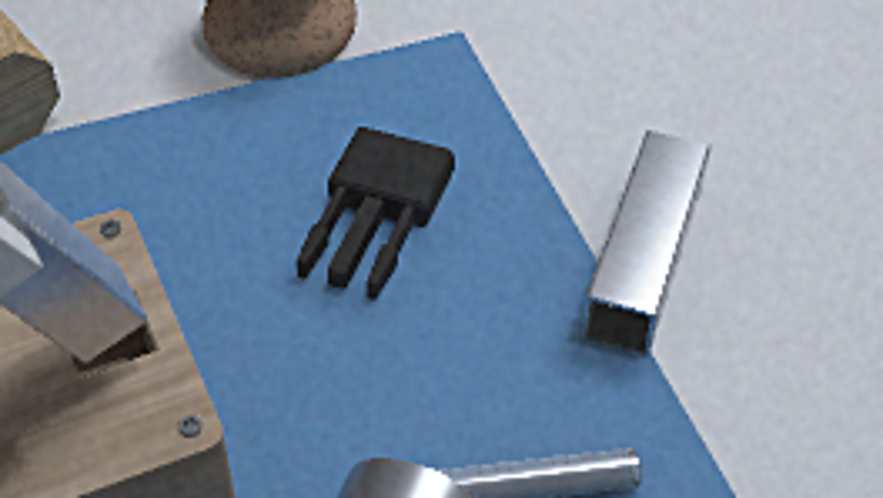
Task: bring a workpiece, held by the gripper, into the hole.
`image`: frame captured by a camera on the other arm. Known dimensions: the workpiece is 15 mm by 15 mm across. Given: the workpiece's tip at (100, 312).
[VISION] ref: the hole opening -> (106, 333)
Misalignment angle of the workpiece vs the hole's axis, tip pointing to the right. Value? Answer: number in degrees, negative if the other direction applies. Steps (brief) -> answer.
Tip at (100, 312)
20 mm back along its center line: (50, 273)
If it were straight, that would be at (80, 243)
The difference has a component of 37.1 px to the left
At about 5.69 px/mm, that's 37.1 / 5.69 = 6.5 mm
Its back end leans asin(6.5 / 20) = 19° that way, so its tip points to the right
So: 19

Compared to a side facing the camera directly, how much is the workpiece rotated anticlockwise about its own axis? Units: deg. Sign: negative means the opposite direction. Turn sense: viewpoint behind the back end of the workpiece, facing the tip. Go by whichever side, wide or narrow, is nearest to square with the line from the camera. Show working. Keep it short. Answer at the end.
Across its tip, its midline runs from (67, 334) to (132, 289)
Square to the camera, that would run from (75, 343) to (124, 281)
So it's rolled about 20° clockwise
So: -20

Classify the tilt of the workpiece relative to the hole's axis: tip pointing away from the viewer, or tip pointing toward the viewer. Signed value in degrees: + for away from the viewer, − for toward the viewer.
11

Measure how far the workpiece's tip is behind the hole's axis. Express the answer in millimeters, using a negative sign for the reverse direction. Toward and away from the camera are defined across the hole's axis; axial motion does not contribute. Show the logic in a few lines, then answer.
Tip at (100, 312), hole at (106, 333)
Gap along the axis ≈ 13.0 mm
Pushed straight in, it lands at (111, 352)
Its miss has a component of 20.2 px toward the viewer
Scale that way ≈ 3.99 px/mm
Offset = 20.2 / 3.99 = 5.1 mm
So: -5.1

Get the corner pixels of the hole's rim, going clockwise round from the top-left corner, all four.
(58, 317), (132, 291), (156, 349), (78, 376)

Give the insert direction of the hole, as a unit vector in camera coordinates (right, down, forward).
[0.08, 0.68, 0.73]

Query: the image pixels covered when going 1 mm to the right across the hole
5.1

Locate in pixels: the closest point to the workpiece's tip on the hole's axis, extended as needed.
(95, 292)
